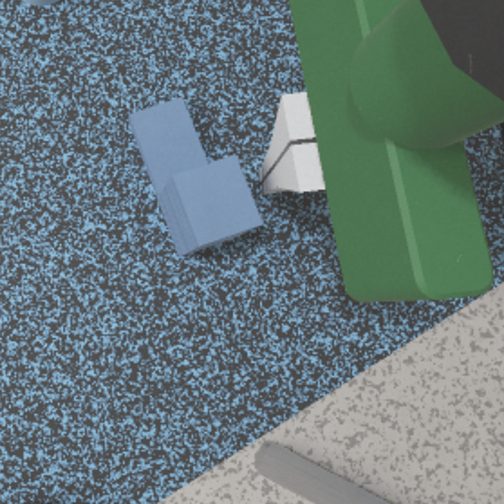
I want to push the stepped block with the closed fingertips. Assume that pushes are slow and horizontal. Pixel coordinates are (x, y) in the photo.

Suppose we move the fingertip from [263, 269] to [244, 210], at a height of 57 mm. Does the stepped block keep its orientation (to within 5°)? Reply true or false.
false
